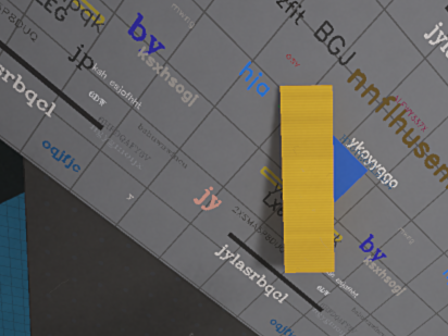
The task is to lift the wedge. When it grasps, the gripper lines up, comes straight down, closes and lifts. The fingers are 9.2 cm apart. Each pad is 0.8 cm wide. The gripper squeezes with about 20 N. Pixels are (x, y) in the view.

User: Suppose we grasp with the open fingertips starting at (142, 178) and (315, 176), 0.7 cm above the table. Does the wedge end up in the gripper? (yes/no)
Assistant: no
